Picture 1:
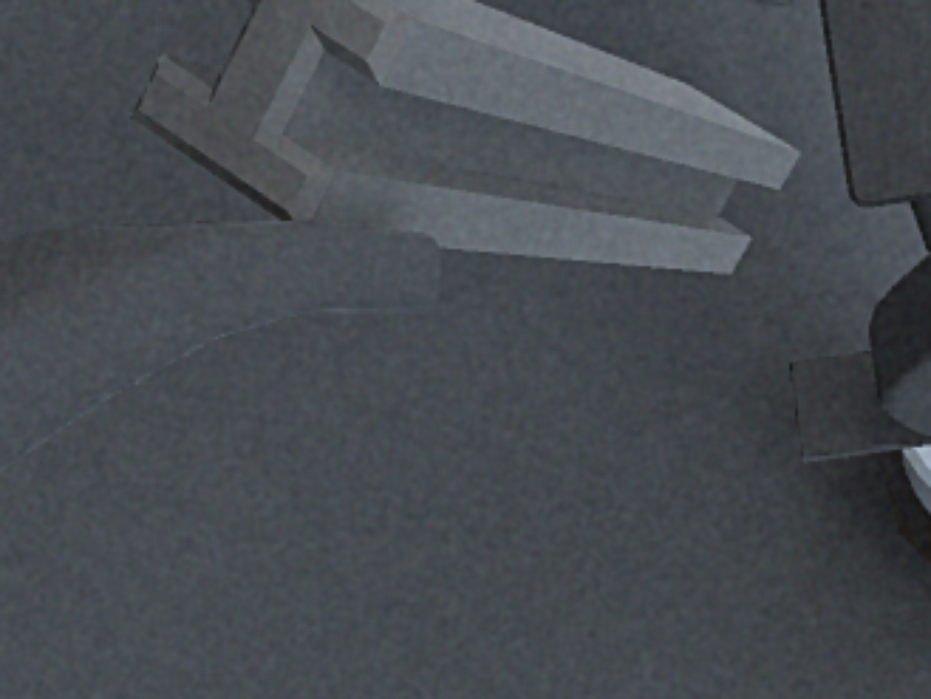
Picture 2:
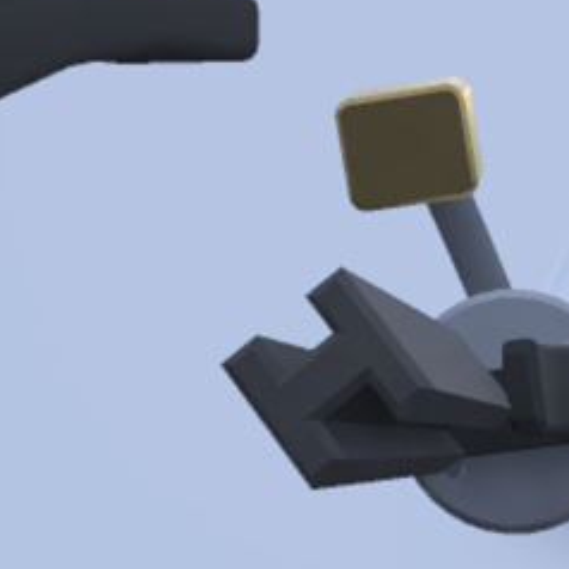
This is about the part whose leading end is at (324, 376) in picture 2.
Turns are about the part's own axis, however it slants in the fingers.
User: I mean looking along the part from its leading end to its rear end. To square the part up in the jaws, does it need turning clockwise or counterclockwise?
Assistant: clockwise
